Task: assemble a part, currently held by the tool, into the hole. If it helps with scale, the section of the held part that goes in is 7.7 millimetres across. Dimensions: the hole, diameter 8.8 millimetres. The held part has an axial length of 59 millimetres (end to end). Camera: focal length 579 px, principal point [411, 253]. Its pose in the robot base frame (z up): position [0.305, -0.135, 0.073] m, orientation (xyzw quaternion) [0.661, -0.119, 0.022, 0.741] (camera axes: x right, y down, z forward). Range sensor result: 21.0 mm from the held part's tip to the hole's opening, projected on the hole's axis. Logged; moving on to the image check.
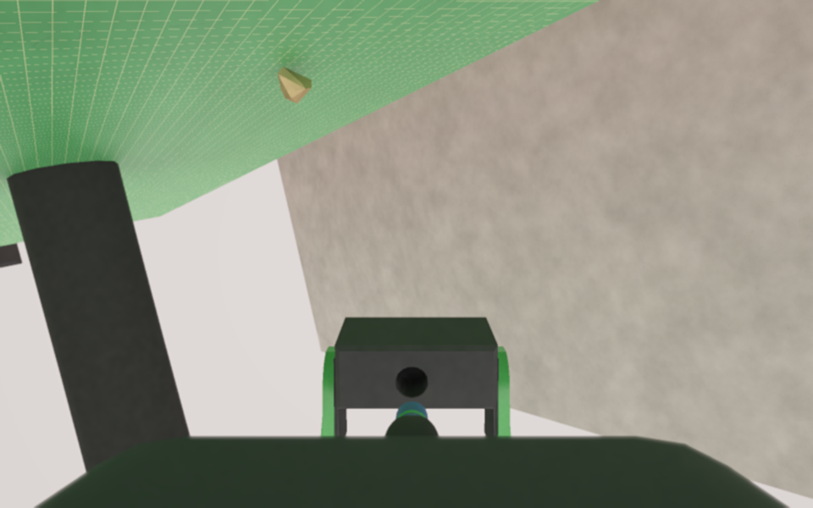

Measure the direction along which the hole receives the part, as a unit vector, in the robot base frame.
[-0.11, -0.99, -0.08]

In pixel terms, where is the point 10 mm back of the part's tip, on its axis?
[411, 429]

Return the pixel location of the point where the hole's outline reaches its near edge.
[411, 367]

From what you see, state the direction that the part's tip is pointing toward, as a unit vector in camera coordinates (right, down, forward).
[0.00, 0.00, 1.00]

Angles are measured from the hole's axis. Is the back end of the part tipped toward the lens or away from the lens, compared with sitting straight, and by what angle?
Toward the lens, 11°

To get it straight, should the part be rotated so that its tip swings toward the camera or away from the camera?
Toward the camera

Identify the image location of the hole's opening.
[411, 382]

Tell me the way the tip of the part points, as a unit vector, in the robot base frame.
[-0.15, -0.98, 0.10]

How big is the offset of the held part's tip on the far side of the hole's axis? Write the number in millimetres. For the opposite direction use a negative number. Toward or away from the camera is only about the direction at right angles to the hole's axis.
-0.1

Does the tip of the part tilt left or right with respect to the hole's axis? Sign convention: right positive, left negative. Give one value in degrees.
0

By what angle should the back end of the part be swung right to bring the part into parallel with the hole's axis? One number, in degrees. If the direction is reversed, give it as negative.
0

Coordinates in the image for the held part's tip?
[411, 417]

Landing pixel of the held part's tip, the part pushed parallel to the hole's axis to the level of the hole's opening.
[411, 381]

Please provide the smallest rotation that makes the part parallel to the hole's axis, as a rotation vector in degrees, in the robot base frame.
[11, -1, 2]
